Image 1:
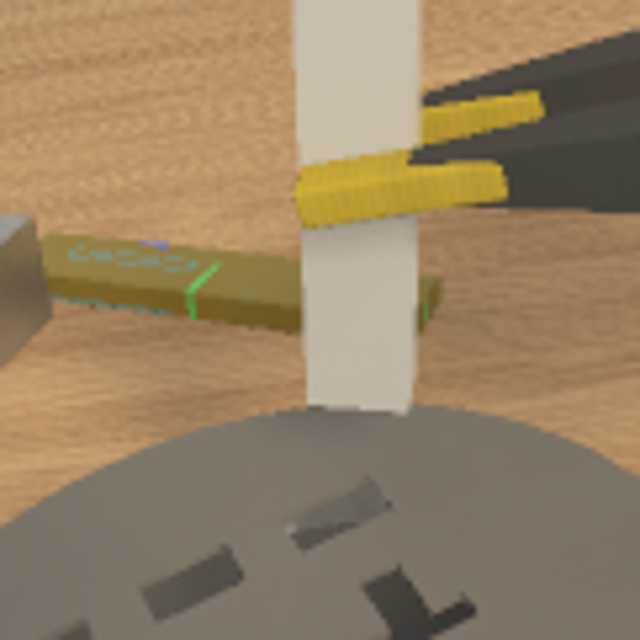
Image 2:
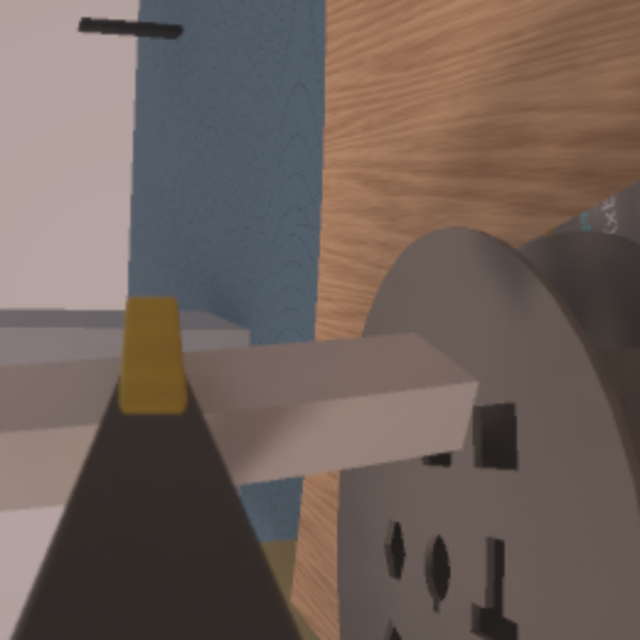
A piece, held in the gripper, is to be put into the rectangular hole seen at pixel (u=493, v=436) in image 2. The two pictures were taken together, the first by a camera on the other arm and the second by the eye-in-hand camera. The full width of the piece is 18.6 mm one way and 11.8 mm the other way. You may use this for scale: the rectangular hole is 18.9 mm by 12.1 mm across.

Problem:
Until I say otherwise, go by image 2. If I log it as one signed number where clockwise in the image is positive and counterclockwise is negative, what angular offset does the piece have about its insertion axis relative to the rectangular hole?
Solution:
32°
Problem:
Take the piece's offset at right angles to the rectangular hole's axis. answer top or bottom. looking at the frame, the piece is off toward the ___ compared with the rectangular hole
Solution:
top
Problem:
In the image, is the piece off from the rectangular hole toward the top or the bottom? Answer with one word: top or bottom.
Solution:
top
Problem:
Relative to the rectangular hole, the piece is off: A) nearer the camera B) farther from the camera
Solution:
A
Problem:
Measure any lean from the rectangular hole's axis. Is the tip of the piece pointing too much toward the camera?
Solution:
No
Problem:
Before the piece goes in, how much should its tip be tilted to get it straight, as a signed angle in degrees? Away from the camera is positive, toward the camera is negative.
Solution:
-12°
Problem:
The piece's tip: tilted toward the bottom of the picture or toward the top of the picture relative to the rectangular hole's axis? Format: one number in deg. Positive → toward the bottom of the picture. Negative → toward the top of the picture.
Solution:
-5
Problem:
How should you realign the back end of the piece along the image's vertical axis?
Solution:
Tilt it up
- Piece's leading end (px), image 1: (361, 395)
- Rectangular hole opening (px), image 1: (335, 512)
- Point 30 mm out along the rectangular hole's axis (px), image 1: (293, 385)
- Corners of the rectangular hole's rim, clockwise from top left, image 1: (278, 517), (367, 474), (393, 508), (301, 552)
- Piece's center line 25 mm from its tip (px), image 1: (361, 279)
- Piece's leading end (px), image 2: (444, 387)
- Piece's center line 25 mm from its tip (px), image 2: (307, 404)
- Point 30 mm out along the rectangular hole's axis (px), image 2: (340, 445)
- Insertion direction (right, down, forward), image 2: [1.00, -0.01, 0.01]
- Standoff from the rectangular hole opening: 15.4 mm
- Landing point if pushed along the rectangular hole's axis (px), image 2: (525, 384)
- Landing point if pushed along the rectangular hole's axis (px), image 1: (380, 458)
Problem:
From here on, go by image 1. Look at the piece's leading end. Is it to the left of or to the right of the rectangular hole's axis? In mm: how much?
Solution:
11.2 mm right
